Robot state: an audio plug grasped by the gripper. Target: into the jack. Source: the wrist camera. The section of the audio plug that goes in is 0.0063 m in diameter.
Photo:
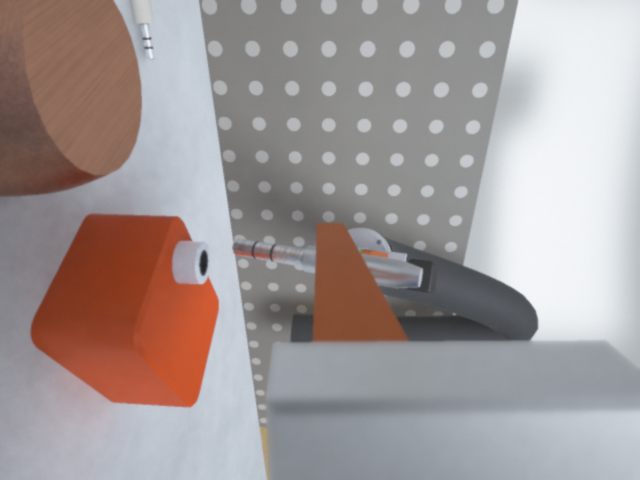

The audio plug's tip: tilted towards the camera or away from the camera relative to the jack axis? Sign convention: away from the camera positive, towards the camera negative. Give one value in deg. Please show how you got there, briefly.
If it were straight, the audio plug would be seen about 75° from end-on
It's seen about 58° from end-on
Its rear end leans 75 - 58 = 17° towards the camera, so its tip points away from the camera
So: +17

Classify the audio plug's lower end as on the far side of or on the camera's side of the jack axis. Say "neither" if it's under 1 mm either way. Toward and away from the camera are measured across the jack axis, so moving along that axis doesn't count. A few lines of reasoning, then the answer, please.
Tip at (235, 246), jack at (203, 262)
Gap along the axis ≈ 7.7 mm
Pushed straight in, it lands at (215, 245)
Its miss has a component of 10.7 px away from the camera
Scale that way ≈ 0.88 px/mm
Offset = 10.7 / 0.88 = 12.2 mm
So: far side

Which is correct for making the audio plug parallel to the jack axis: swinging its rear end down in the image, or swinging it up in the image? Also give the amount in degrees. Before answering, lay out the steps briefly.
Tip at (235, 246)
50 mm back along its center line: (361, 267)
If it were straight, that would be at (368, 251)
The difference has a component of 17.0 px down in the image
At about 2.83 px/mm, that's 17.0 / 2.83 = 6.0 mm
Its rear end leans asin(6.0 / 50) = 7° that way, so its tip points up in the image
So: up, 7 degrees
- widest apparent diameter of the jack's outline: 20 px
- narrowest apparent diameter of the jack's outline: 7 px
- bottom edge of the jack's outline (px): (203, 273)
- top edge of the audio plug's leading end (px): (236, 240)
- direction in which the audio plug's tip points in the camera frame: [-0.92, -0.14, 0.36]
